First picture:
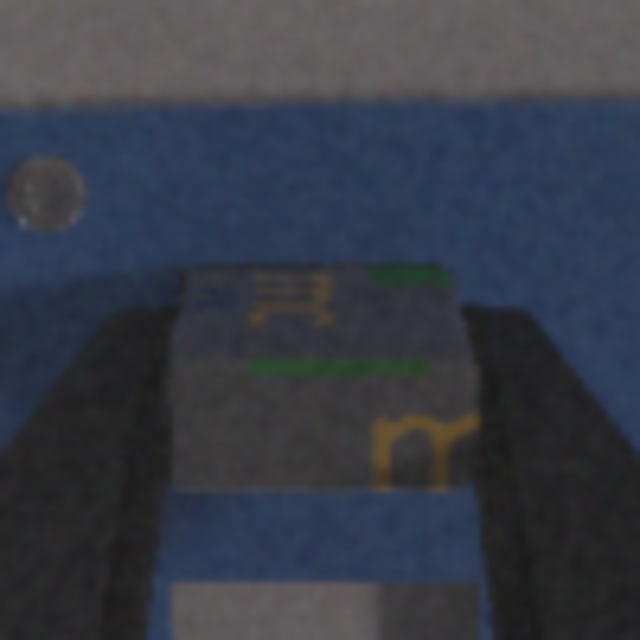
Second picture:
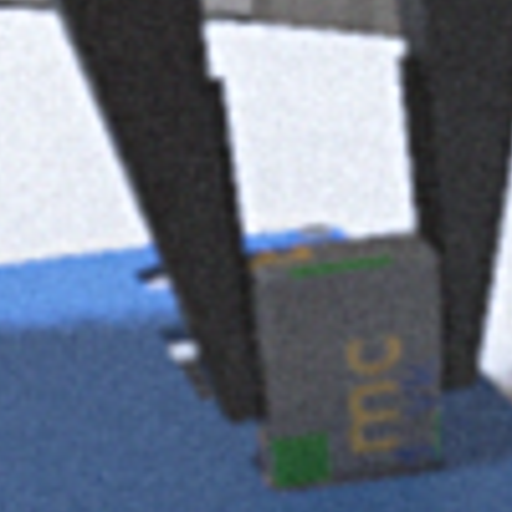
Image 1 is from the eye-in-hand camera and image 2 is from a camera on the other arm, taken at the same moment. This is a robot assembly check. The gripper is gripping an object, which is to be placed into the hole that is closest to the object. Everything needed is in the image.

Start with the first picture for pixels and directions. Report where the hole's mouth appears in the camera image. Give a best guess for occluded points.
(316, 330)
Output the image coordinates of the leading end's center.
(320, 320)
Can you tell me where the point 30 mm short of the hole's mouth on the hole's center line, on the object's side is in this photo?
(285, 477)
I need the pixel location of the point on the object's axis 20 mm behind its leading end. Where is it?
(320, 407)
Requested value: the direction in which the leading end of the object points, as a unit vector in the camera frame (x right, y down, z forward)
[0.00, -0.29, 0.96]
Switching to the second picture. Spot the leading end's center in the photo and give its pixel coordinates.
(349, 460)
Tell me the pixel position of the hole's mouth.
(349, 461)
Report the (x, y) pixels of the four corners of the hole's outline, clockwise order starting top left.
(247, 453), (419, 431), (452, 470), (272, 495)
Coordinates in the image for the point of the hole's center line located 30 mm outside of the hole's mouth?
(354, 195)
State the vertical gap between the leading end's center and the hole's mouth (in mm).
0.6 mm
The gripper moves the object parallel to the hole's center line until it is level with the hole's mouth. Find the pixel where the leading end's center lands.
(349, 465)
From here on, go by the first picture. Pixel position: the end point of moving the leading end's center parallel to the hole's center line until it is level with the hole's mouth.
(320, 317)
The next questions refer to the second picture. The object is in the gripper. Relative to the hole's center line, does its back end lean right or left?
Left
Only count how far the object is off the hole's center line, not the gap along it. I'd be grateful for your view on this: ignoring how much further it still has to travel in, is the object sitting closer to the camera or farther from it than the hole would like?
closer
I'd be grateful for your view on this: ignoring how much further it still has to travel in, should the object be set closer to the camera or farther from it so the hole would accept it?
farther
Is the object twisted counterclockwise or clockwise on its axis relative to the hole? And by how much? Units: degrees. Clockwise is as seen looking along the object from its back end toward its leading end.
Clockwise, 1.3°
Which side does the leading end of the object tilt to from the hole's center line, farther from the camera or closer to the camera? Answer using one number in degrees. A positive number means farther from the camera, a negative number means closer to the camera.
1.1
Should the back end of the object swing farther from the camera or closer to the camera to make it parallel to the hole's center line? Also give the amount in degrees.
Farther, 1.1°
